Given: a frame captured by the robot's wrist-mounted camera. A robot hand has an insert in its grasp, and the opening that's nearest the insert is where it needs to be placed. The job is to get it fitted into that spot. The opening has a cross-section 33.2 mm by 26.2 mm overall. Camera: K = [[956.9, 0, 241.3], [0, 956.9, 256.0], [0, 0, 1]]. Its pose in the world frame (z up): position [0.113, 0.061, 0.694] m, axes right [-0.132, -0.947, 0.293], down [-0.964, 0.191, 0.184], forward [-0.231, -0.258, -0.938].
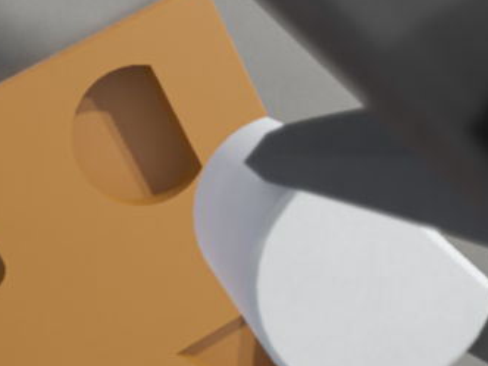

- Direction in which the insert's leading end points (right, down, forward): [-0.20, -0.24, 0.95]

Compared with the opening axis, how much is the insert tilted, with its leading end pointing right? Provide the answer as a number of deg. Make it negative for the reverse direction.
5.7

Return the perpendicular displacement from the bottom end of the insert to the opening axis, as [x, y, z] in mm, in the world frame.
[9.2, 9.3, 0.0]

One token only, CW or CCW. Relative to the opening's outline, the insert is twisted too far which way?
CCW

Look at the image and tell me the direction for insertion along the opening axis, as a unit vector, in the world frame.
[0.00, 0.00, -1.00]

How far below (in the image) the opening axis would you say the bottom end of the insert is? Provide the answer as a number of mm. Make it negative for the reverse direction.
7.8

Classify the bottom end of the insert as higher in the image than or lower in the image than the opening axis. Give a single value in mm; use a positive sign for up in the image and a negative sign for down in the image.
-7.8
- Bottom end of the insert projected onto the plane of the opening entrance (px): (186, 168)

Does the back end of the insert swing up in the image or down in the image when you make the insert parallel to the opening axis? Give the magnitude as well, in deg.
Up, 2.8 degrees

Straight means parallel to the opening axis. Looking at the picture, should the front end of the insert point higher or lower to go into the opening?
lower
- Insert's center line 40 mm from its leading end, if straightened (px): (391, 252)

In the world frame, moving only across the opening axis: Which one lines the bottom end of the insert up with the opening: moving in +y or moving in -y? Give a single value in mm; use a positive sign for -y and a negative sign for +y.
-9.3

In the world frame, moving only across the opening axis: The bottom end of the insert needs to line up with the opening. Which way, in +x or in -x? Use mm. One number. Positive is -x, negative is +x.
-9.2
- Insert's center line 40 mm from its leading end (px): (362, 268)
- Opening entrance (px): (142, 136)
